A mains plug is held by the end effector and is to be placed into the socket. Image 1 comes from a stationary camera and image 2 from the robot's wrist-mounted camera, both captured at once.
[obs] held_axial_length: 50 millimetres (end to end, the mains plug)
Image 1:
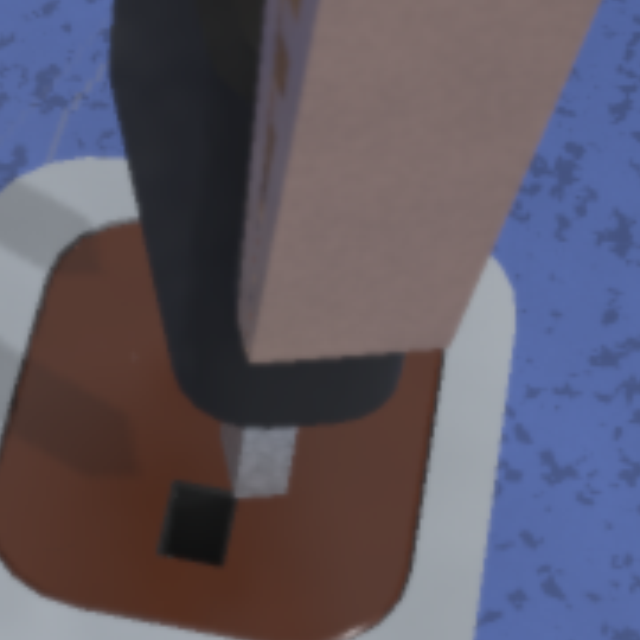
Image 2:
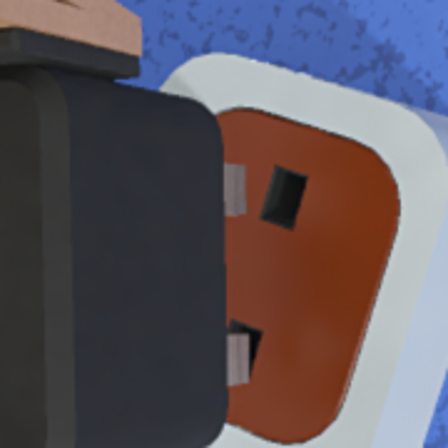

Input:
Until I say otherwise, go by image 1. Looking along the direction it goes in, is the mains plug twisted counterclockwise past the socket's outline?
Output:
Yes.
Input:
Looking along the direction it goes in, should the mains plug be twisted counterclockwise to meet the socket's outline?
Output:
No.
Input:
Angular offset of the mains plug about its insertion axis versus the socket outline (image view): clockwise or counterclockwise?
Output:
counterclockwise
